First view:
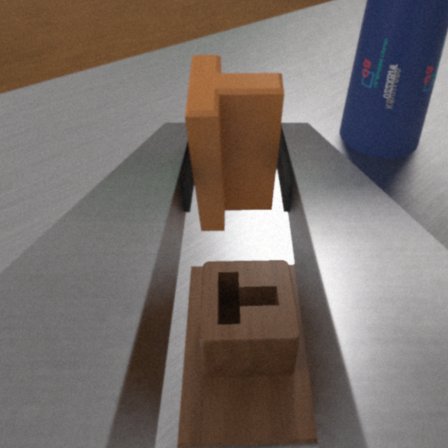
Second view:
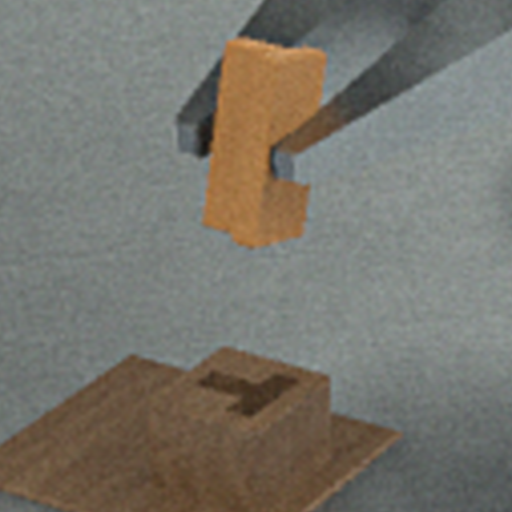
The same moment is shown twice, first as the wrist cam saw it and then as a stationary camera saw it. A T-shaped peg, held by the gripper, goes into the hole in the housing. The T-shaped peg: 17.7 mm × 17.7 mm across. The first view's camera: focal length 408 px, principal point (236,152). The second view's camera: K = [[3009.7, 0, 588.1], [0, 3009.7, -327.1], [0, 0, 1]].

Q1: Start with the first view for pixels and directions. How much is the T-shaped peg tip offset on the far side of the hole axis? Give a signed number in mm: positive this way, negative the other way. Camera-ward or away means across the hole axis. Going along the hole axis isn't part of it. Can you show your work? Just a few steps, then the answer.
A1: The first view: tip at (237,202), hole at (247,296)
The second view: tip at (244,234), hole at (240,388)
Let g be the gap along the axis, d the offset away from the first view's camera, and s the offset to the right in the first view
s ≈ -3.3 mm
In the first view it looks 22.8 mm out along the axis: 0.58 g + 0.81 d + 0.02 s = 22.8
In the second view it looks 31.2 mm out along the axis: 0.88 g - 0.37 d + 0.29 s = 31.2
Solving: g = 37.2 mm, d = 1.6 mm
Answer: 1.6

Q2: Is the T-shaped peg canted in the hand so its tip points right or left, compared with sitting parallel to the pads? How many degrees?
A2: 0°

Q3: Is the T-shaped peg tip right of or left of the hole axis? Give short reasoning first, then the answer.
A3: Tip at (237,202), hole at (247,296)
Gap along the axis ≈ 37.1 mm
Pushed straight in, it lands at (237,291)
Its miss has a component of 10.6 px left
Scale that way ≈ 3.23 px/mm
Offset = 10.6 / 3.23 = 3.3 mm
Answer: left

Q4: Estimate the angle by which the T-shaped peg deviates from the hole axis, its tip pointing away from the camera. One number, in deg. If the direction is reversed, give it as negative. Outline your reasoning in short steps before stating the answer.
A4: Tip at (237,202)
30 mm back along its center line: (236,119)
If it were straight, that would be at (237,99)
The difference has a component of 16.4 px towards the camera
At about 2.31 px/mm, that's 16.4 / 2.31 = 7.1 mm
Its top leans asin(7.1 / 30) = 14° that way, so its tip points away from the camera
Answer: 14
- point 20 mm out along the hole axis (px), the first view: (248,252)
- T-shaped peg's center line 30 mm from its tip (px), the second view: (262,93)
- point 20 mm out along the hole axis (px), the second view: (238,302)
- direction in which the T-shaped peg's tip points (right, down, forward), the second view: [-0.13, 0.99, 0.06]
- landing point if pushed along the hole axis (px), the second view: (248,395)
